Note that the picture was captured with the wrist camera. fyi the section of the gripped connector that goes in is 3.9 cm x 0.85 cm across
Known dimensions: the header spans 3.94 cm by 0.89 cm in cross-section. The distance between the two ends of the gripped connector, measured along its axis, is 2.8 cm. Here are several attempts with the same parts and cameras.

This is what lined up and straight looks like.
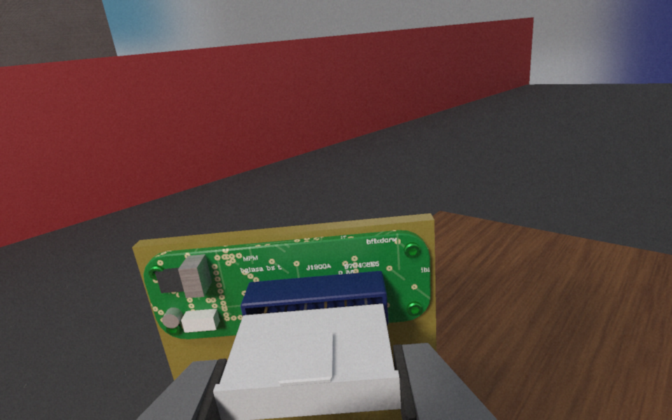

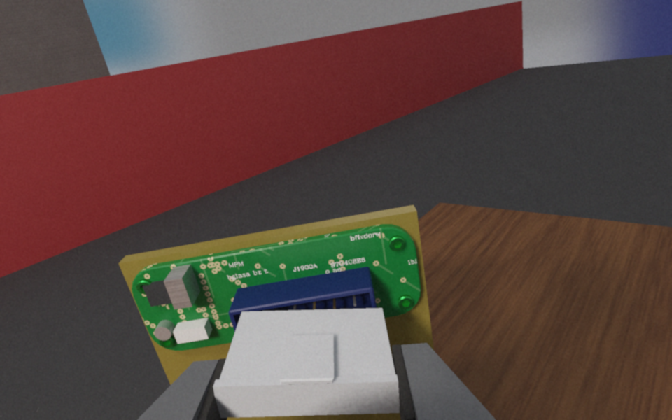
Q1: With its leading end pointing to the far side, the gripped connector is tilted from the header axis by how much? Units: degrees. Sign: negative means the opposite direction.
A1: 0.0

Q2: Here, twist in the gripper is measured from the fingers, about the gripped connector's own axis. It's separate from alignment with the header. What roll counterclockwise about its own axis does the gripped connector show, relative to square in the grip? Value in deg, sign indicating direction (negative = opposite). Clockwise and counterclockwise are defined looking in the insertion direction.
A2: -4.5
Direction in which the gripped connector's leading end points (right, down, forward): [-0.01, -0.37, 0.93]

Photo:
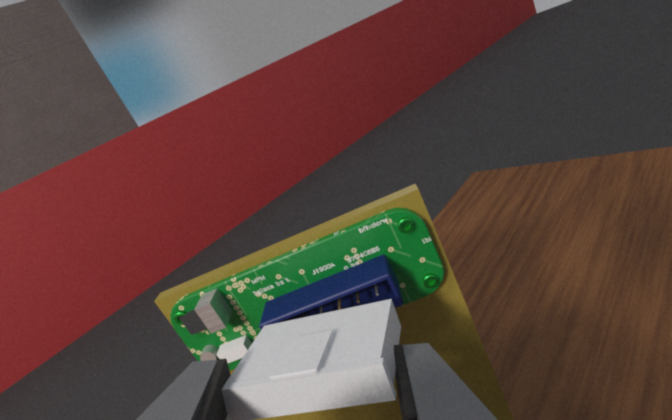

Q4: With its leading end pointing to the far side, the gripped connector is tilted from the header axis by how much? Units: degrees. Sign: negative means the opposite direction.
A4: 3.7

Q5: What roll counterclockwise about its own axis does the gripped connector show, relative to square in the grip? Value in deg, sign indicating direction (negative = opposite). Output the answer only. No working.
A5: 14.1
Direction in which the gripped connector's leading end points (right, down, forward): [0.22, -0.30, 0.93]

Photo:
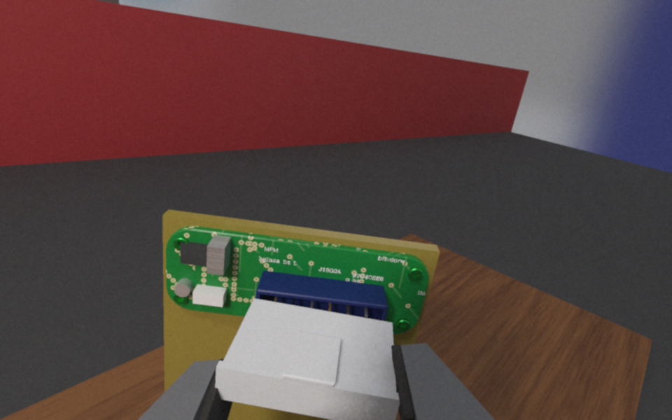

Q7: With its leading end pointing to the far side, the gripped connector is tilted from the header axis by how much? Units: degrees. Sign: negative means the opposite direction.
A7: 0.4

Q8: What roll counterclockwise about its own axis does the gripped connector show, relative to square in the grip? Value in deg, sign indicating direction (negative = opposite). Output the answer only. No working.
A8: -14.0
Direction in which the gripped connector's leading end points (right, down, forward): [0.09, -0.36, 0.93]

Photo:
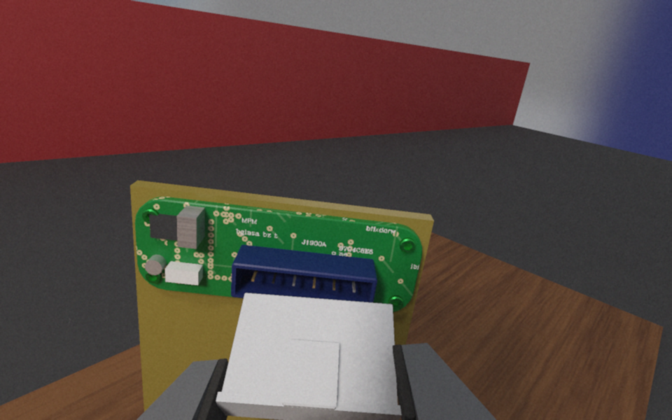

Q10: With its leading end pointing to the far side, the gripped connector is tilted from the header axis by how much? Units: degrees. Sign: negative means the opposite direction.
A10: -24.4

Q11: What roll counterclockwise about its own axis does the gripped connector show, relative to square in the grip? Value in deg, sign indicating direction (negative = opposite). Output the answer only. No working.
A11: -9.2
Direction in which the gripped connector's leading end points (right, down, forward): [0.05, -0.72, 0.69]

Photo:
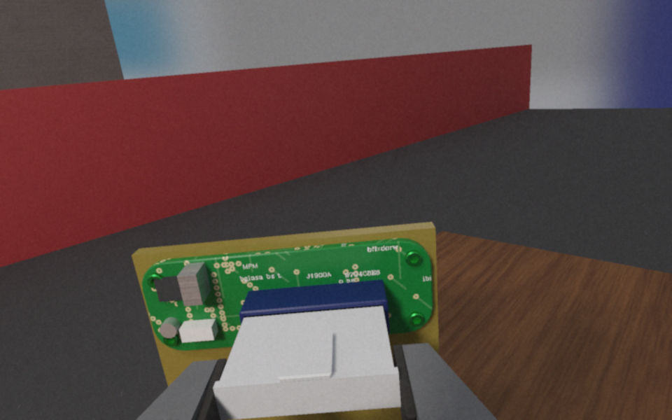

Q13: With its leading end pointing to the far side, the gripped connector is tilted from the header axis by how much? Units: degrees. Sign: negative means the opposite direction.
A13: 0.0

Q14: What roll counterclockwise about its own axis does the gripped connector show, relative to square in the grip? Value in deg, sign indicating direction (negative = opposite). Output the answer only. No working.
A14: 0.0
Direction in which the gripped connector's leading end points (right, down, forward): [0.01, -0.32, 0.95]

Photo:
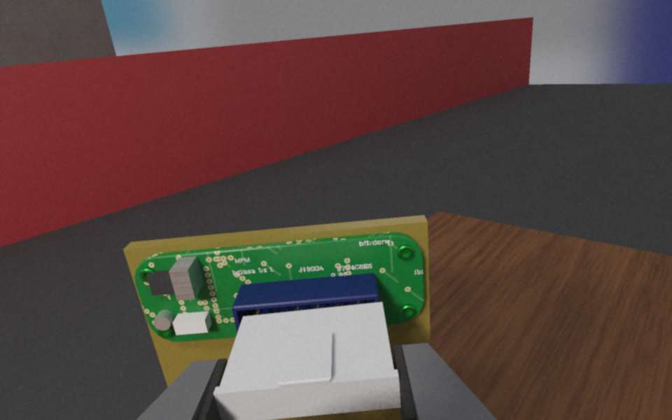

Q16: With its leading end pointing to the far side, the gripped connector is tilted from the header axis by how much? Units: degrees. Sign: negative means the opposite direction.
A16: -0.8

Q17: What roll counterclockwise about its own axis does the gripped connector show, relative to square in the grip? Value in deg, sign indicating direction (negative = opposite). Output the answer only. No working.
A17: 1.4
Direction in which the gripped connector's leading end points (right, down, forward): [0.00, -0.38, 0.92]

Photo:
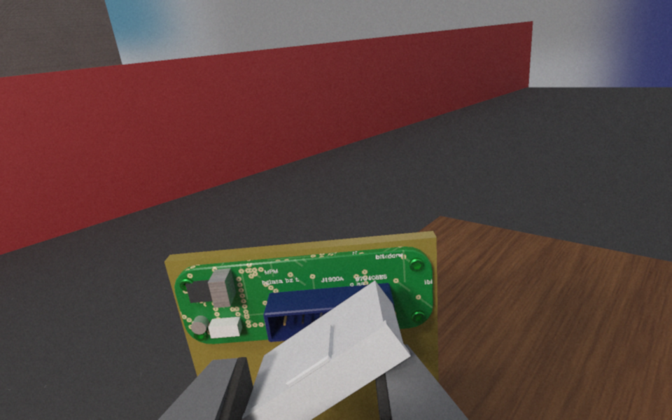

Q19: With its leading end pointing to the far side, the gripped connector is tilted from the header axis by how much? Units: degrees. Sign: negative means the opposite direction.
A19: 10.7

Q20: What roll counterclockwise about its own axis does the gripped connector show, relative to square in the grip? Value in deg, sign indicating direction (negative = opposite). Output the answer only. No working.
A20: 30.5
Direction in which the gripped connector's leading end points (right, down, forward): [0.02, -0.19, 0.98]
